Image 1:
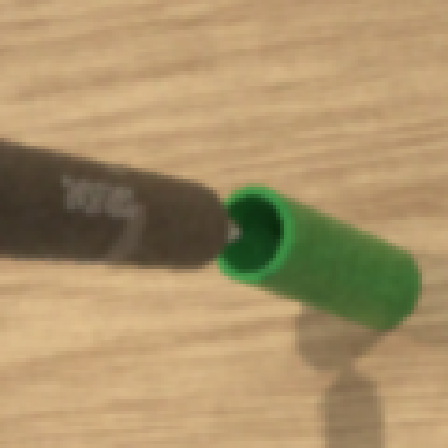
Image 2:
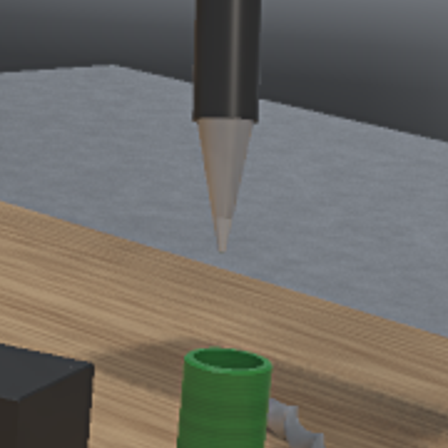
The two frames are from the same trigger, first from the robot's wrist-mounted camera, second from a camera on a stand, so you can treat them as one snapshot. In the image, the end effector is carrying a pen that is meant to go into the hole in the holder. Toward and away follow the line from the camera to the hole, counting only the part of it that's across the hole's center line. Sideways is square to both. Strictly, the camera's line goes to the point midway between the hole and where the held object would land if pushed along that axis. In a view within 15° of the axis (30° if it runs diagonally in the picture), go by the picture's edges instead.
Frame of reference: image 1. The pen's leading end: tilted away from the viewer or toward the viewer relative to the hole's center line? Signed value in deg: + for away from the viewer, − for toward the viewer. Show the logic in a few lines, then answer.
If it were straight, the pen would be seen about 32° from end-on
It's seen about 16° from end-on
Its back end leans 32 - 16 = 16° toward the viewer, so its leading end points away from the viewer
=> 16
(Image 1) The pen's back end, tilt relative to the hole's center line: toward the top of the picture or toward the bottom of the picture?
down
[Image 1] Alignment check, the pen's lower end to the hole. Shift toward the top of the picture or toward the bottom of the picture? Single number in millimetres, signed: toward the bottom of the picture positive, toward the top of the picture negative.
-0.5
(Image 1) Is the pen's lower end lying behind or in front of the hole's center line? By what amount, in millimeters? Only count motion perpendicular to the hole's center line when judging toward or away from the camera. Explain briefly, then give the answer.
Image 1: leading end at [234, 232], hole at [249, 233]
Image 2: leading end at [221, 252], hole at [228, 359]
Let g be the gap along the axis, d the offset away from image 1's camera, and s the offset downward in image 1
s ≈ 0.5 mm
In image 1 it looks 1.9 mm out along the axis: 0.53 g + 0.85 d = 1.9
In image 2 it looks 16.3 mm out along the axis: 0.96 g - 0.24 d + 0.11 s = 16.3
Solving: g = 15.1 mm, d = -7.2 mm
=> in front, 7.2 mm
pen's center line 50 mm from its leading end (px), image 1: [104, 214]
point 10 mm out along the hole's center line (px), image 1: [213, 219]
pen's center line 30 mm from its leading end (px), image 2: [226, 60]
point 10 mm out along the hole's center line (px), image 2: [234, 295]
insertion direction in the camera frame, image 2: [-0.07, 0.99, 0.15]
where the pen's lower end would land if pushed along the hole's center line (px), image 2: [213, 346]
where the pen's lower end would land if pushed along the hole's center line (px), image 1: [289, 253]
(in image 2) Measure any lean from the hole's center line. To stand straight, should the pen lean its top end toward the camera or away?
toward
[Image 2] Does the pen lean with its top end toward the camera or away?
away
